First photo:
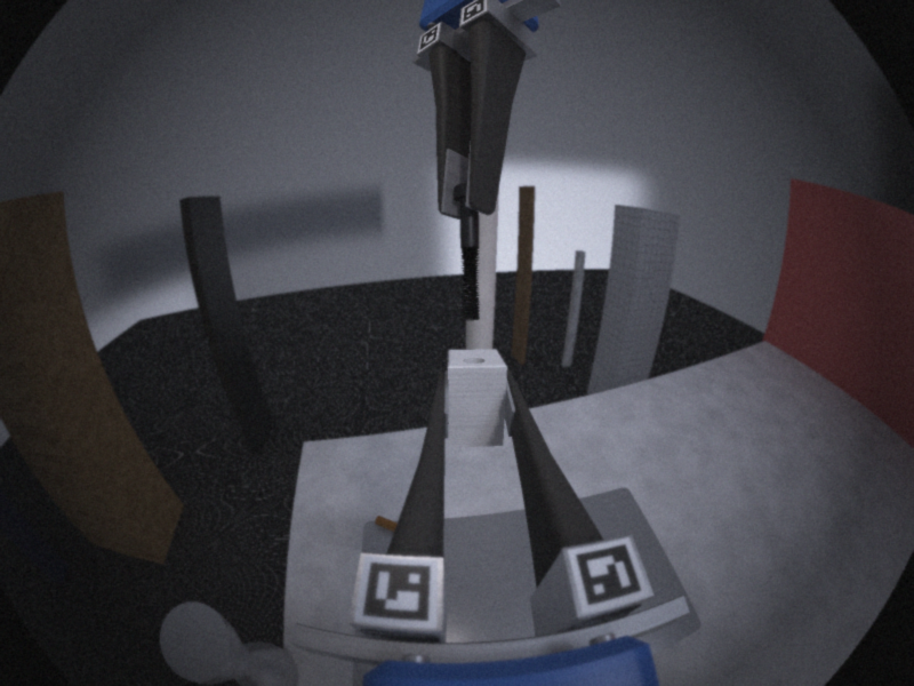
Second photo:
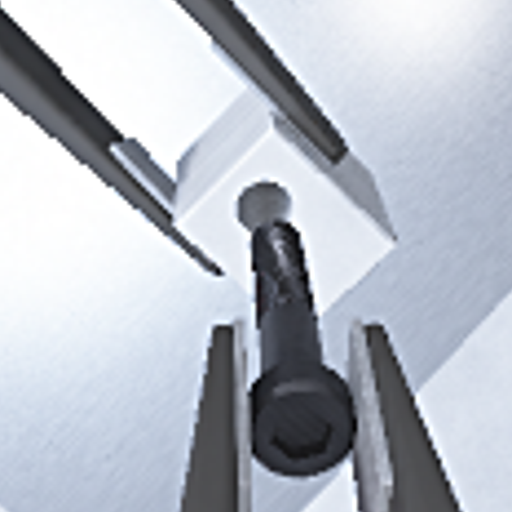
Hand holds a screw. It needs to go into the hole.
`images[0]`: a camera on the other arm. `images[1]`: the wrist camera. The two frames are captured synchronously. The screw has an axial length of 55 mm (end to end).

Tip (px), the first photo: [470, 319]
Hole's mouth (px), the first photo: [473, 360]
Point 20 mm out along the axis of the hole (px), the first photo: [474, 313]
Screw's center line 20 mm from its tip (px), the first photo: [470, 270]
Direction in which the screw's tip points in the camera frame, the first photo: [0.01, 0.98, 0.20]
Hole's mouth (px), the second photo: [264, 208]
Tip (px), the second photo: [276, 242]
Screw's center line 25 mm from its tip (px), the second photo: [286, 315]
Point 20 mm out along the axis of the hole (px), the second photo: [270, 256]
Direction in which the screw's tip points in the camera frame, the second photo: [0.04, -0.34, 0.94]
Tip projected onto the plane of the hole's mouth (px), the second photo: [270, 201]
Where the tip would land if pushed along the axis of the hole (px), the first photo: [470, 360]

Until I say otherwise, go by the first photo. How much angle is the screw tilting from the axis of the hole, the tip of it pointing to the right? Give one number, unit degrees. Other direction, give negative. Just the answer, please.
0

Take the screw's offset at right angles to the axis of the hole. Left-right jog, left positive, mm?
-1 mm

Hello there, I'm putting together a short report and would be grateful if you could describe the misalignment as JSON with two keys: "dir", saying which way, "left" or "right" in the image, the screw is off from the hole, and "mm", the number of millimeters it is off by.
{"dir": "left", "mm": 1}
